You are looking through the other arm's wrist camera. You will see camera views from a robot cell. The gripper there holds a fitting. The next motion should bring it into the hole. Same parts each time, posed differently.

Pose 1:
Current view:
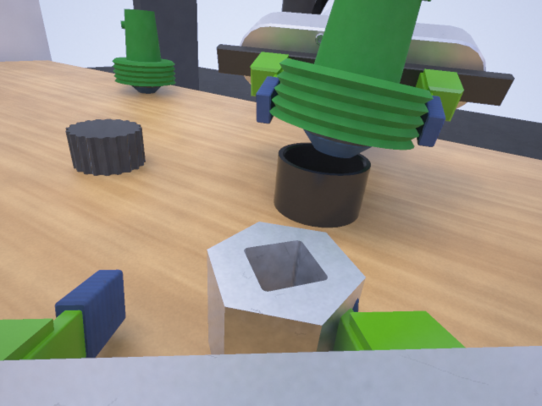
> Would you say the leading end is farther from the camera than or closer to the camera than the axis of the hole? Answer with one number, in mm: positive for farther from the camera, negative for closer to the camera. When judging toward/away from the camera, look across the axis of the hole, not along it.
+1.3
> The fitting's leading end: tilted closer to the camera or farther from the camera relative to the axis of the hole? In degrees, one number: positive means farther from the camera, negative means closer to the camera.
-5
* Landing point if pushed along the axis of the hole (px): (331, 157)
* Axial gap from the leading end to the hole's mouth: 2.5 mm

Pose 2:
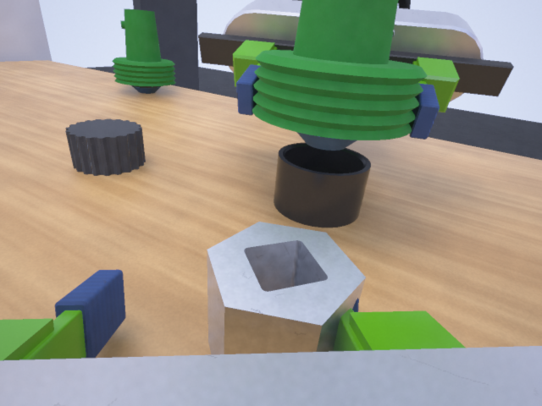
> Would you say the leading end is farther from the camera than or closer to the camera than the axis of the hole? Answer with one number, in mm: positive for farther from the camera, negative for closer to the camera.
-5.9
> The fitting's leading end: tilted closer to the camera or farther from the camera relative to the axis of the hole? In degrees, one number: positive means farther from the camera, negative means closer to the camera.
0
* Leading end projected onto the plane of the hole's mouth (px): (322, 161)
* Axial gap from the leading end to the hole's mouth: 7.6 mm

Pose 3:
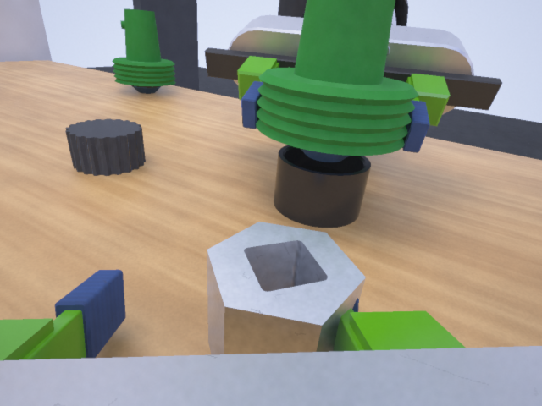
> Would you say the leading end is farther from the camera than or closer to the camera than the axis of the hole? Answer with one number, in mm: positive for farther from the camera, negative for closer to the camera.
0.0
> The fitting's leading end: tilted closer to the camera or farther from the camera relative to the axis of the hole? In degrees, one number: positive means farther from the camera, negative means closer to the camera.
0
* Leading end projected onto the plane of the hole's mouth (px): (324, 157)
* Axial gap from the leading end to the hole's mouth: 0.8 mm

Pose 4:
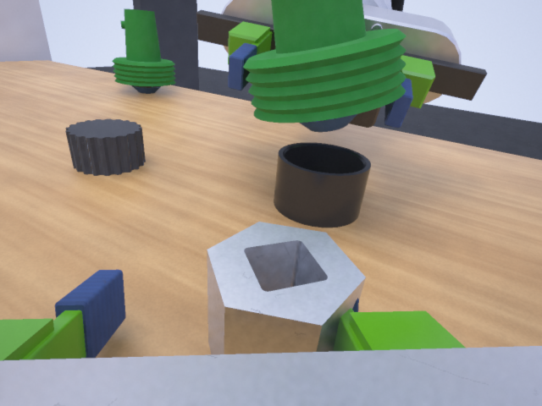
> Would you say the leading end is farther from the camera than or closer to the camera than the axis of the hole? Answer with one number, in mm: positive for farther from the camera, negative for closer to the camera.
+3.7
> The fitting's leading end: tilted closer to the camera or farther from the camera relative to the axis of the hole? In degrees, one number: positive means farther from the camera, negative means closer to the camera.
+3
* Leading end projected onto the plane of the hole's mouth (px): (323, 154)
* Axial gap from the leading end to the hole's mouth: 12.2 mm

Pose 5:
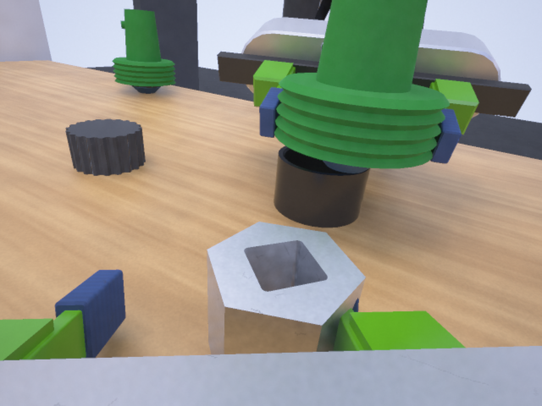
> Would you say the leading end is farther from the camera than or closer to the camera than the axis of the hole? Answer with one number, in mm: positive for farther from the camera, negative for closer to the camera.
-6.1
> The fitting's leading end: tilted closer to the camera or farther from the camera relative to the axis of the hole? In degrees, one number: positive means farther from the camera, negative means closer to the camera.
0
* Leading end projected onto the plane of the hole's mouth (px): (345, 165)
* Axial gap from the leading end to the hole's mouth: 0.1 mm
